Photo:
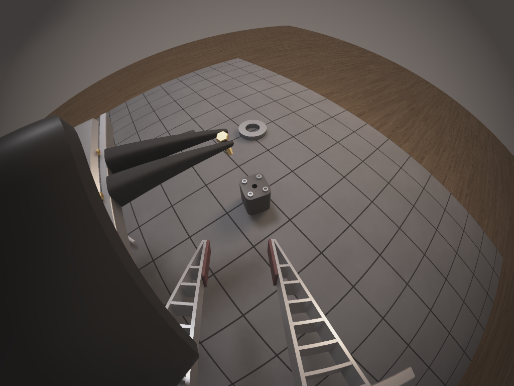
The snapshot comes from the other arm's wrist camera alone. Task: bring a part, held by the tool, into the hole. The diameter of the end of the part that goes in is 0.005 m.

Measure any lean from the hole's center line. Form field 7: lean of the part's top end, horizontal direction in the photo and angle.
Left, 7.1°
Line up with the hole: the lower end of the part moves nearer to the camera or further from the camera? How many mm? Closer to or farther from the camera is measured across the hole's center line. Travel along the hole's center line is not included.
1.7 mm further
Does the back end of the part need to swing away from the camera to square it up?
Yes
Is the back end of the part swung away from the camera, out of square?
No
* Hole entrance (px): (254,186)
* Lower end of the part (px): (229,153)
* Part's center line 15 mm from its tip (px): (225,143)
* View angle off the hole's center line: 36.7°
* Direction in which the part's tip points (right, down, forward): [0.10, 0.29, 0.95]
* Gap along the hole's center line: 49.4 mm
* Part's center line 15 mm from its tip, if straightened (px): (227,138)
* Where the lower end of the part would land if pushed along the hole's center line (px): (236,189)
